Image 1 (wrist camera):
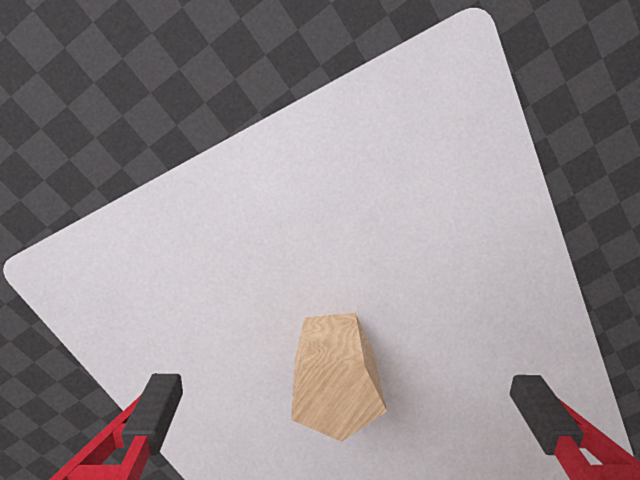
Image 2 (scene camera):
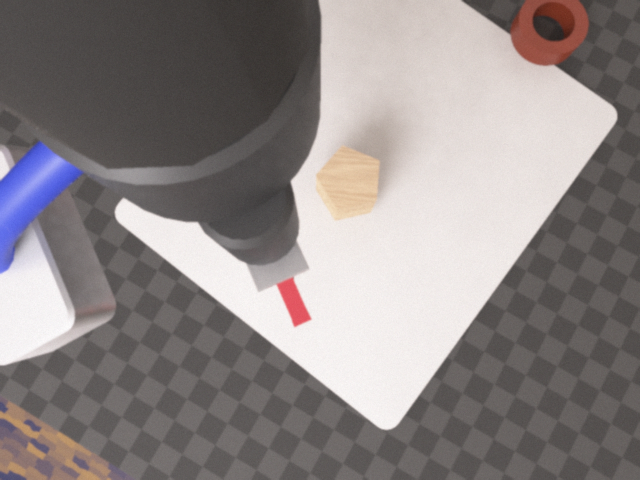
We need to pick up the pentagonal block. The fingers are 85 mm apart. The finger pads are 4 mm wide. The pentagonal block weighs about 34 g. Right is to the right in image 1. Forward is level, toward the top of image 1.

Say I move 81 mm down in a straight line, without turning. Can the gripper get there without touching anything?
Yes.
